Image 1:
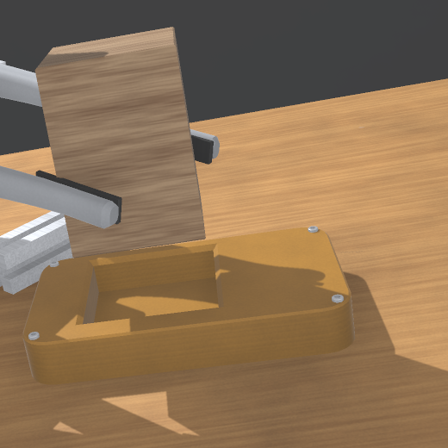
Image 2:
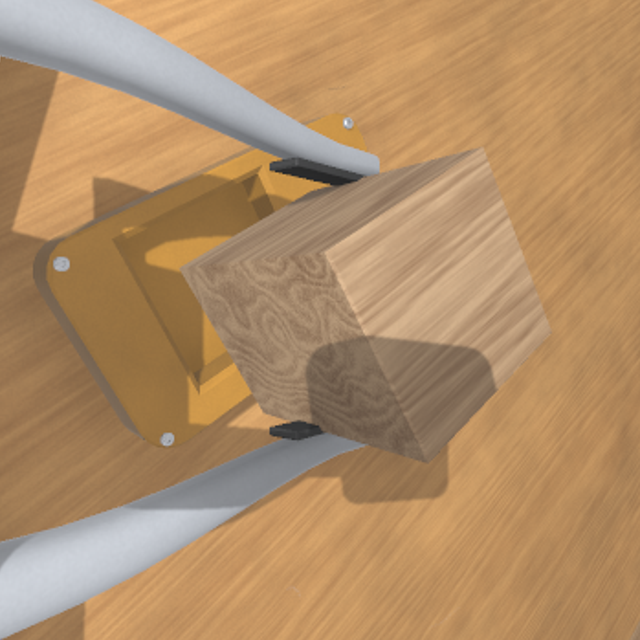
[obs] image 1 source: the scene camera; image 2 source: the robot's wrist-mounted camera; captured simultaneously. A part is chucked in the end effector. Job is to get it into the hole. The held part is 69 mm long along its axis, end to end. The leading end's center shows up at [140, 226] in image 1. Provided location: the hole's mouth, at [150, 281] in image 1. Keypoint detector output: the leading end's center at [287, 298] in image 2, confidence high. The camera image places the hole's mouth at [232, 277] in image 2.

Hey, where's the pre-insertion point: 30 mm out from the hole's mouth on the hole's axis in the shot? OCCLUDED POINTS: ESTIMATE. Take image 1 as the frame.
[138, 212]
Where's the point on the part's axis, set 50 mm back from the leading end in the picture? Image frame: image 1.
[117, 98]
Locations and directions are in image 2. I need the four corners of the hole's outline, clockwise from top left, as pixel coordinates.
[121, 242], [260, 172], [319, 305], [202, 387]
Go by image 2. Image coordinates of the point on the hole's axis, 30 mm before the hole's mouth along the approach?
[281, 280]
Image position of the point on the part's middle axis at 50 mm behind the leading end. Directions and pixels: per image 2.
[397, 298]
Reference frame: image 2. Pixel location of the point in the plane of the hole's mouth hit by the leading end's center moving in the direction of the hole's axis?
[243, 294]
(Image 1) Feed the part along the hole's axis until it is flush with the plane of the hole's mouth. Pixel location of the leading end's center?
[152, 289]
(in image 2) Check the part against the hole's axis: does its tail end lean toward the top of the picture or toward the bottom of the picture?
Up
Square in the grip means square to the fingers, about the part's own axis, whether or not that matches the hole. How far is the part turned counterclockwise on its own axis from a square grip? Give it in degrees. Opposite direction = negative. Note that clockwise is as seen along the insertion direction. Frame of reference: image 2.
31
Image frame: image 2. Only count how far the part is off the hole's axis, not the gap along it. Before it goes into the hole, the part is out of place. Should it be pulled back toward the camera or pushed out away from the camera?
Pulled back
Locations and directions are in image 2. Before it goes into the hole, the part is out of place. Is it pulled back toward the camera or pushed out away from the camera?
Pushed out
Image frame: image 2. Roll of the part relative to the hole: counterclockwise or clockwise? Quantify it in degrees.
Counterclockwise, 1°
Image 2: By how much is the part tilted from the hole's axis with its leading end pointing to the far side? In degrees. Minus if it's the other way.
2
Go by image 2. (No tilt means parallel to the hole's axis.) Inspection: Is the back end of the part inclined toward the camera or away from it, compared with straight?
The back end is inclined 2° toward the camera.
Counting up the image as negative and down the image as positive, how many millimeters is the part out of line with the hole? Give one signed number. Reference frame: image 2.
+5 mm
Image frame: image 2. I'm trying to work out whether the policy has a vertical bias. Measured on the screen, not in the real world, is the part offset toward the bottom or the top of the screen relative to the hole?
Bottom
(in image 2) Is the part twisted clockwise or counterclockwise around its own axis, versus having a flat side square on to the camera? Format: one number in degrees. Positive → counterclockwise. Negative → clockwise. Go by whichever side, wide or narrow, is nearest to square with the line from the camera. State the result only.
31
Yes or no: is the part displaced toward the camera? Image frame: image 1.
Yes
